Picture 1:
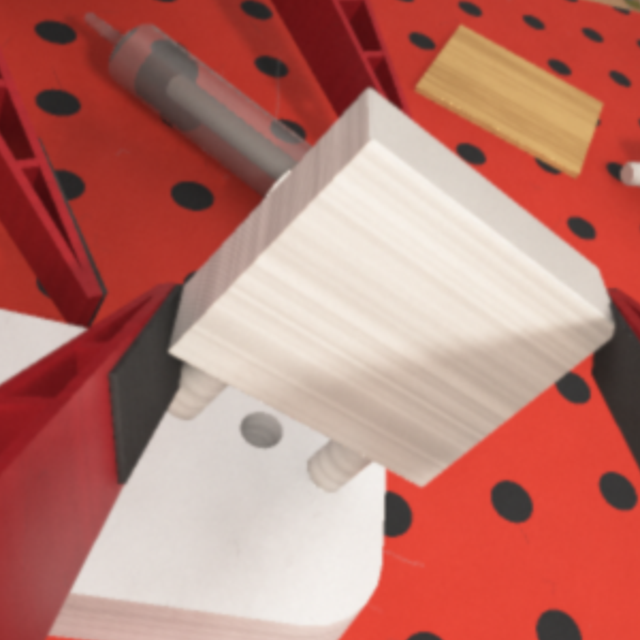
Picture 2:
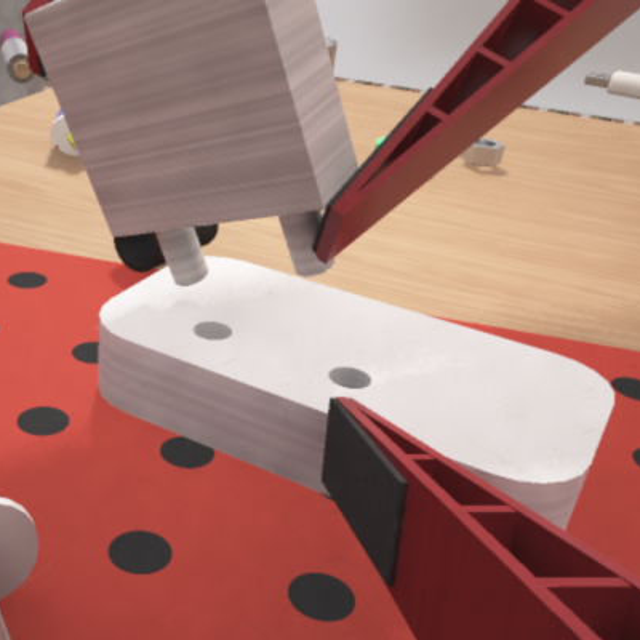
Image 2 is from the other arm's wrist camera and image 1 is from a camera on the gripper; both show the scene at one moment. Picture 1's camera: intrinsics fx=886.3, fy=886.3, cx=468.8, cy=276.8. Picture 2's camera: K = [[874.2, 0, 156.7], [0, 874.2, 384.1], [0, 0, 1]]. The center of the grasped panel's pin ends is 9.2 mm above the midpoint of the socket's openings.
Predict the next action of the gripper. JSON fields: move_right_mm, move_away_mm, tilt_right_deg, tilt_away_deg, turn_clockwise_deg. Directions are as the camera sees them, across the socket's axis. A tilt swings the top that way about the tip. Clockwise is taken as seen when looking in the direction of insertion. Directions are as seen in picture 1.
{"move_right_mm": -12.4, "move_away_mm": 7.1, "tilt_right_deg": -20, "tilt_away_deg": -13, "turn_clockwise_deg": -1}
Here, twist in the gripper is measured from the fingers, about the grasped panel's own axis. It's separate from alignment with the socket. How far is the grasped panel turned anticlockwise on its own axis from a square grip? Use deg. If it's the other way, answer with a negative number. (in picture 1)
+4
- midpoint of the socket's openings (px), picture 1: [180, 413]
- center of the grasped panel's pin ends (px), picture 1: [253, 440]
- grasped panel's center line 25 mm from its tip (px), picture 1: [353, 348]
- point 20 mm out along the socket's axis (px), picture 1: [204, 341]
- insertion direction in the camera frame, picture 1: [-0.39, 0.65, 0.65]
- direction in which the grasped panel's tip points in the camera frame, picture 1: [-0.69, 0.62, 0.37]
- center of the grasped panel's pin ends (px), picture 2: [251, 274]
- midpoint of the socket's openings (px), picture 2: [278, 353]
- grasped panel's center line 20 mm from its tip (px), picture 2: [217, 175]
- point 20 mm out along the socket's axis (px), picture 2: [293, 250]
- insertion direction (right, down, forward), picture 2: [-0.05, 0.85, 0.52]
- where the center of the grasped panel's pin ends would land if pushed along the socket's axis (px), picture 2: [245, 318]
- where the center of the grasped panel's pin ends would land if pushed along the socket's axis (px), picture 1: [240, 470]
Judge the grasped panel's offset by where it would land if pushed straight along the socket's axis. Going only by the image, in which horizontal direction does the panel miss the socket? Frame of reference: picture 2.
Leftward
